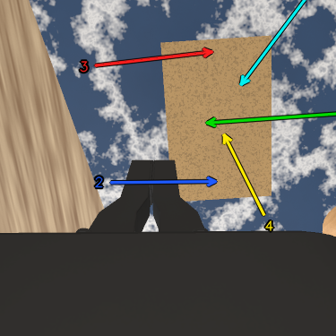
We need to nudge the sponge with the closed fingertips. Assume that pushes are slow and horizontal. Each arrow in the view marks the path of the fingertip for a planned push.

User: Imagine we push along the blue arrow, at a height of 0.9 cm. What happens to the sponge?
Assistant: It slides, and turns counterclockwise by about 30° (seen from above).
